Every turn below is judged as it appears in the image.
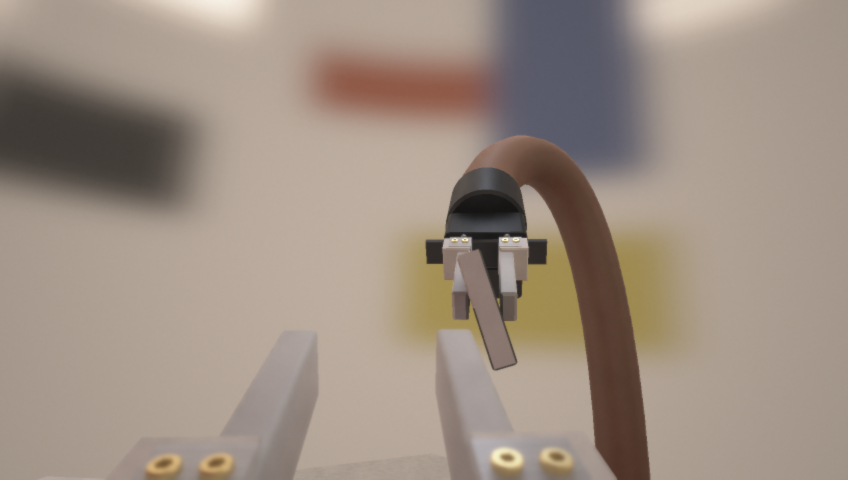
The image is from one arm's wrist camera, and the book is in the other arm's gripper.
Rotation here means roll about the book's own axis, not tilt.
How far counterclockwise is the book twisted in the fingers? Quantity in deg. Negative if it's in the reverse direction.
+18

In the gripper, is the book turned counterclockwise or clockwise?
Counterclockwise
